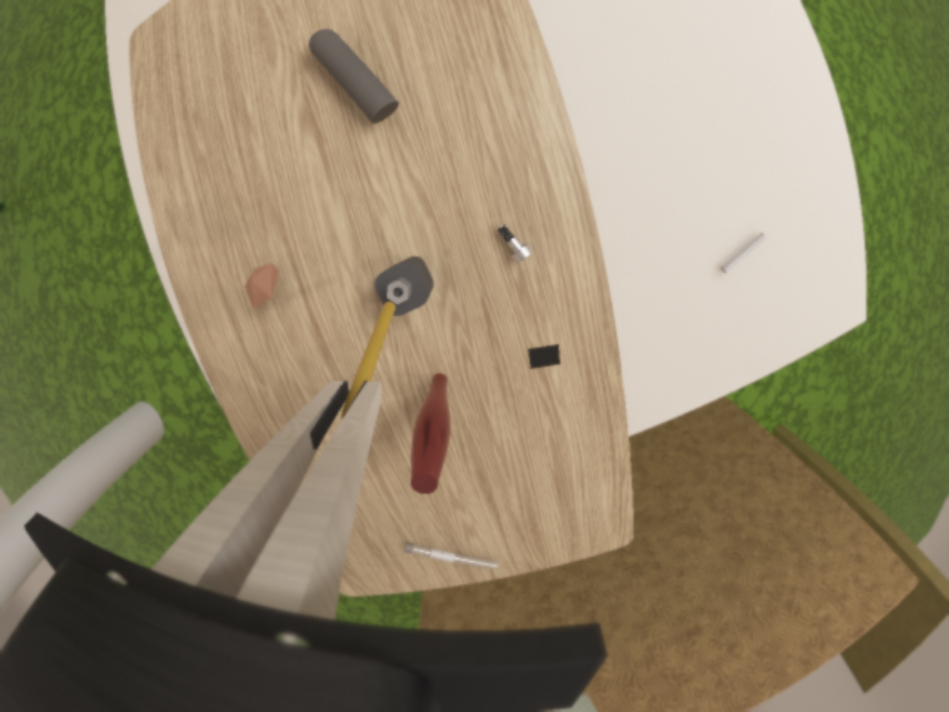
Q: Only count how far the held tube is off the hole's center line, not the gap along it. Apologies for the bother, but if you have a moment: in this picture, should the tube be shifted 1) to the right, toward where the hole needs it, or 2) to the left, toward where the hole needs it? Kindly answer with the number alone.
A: 2
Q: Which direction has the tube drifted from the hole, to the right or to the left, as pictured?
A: It has drifted to the right.
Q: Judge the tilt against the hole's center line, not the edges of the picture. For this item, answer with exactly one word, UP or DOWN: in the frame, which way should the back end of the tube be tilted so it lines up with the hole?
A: UP
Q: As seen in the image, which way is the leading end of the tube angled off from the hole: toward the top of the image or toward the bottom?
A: top
